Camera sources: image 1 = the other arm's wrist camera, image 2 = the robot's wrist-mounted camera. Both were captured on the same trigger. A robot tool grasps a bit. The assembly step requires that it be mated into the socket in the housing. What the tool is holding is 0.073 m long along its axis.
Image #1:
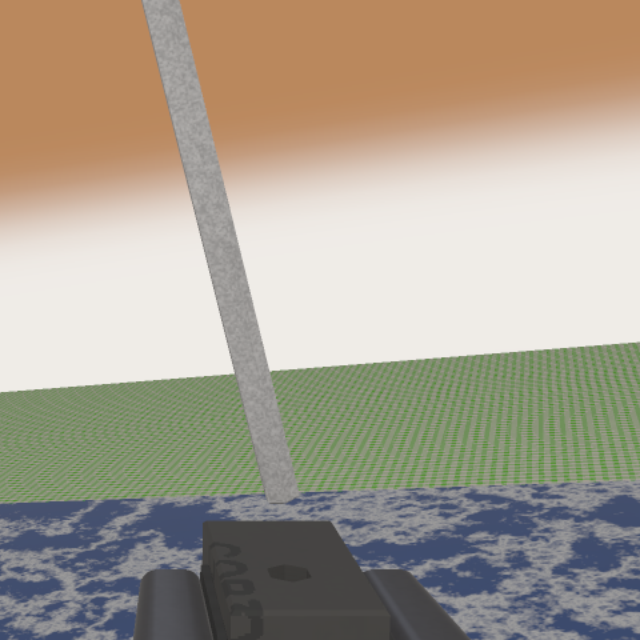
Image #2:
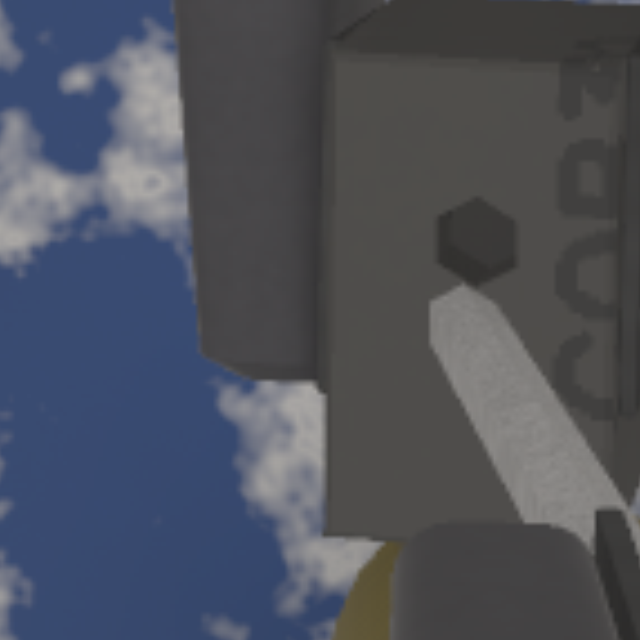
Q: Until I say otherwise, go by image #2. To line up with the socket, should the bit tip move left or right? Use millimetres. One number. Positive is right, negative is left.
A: 0
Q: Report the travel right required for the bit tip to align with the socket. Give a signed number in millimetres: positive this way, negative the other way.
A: 0
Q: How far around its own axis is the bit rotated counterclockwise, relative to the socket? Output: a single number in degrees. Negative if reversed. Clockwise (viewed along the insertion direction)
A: 0
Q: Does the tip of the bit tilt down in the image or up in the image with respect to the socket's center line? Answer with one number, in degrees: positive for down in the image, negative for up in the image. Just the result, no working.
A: +4
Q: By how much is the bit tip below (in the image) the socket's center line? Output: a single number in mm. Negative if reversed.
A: +2
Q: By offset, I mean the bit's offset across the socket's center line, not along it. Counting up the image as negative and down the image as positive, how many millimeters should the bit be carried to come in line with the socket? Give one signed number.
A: -2 mm
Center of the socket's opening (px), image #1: (289, 573)
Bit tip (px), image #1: (282, 497)
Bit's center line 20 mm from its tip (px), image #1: (226, 268)
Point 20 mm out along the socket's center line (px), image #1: (296, 332)
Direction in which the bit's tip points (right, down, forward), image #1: [0.26, 0.94, 0.22]
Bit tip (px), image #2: (461, 321)
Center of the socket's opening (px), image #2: (476, 242)
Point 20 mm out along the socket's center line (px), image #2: (391, 363)
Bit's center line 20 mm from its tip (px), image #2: (524, 428)
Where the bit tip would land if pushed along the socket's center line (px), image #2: (484, 287)
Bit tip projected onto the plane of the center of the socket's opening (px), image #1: (280, 564)
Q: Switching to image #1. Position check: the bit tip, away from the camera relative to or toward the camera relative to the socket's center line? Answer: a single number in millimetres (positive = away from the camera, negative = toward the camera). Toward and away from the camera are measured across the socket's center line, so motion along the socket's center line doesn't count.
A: +2
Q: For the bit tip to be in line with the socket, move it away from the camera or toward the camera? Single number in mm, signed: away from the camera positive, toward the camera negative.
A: -2
